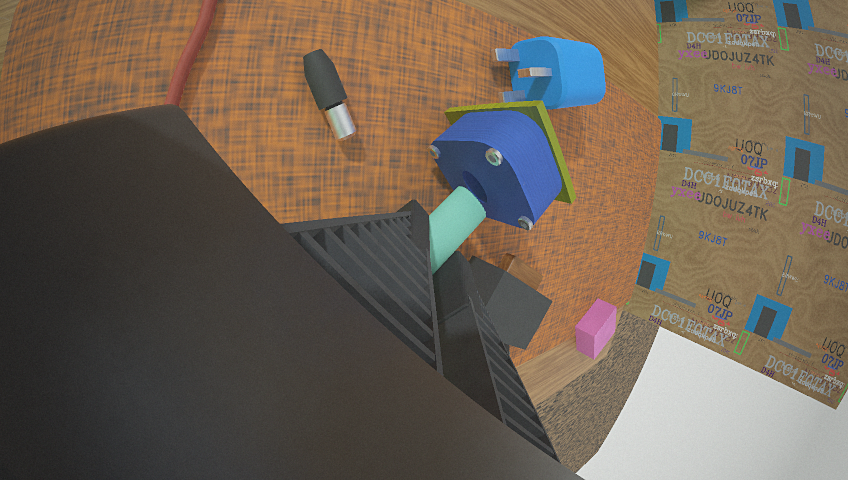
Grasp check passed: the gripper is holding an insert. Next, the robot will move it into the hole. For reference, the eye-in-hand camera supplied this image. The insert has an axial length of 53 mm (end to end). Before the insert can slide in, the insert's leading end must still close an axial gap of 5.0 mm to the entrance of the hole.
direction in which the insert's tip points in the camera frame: [0.67, -0.70, 0.25]

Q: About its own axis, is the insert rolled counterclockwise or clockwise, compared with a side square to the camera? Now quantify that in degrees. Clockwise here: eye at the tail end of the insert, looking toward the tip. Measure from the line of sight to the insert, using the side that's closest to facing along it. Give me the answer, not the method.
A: 17 degrees clockwise
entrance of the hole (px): (474,187)

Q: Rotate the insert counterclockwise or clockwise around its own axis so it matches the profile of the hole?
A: clockwise

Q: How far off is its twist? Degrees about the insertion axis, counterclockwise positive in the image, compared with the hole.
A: +19
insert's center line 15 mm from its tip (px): (448,226)
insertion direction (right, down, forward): [0.68, -0.70, 0.22]
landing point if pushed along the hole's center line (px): (480,193)
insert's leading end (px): (472,201)

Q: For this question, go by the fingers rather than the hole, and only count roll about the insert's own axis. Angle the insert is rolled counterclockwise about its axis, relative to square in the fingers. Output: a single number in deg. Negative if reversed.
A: 4
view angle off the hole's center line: 64 degrees
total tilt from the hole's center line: 2 degrees
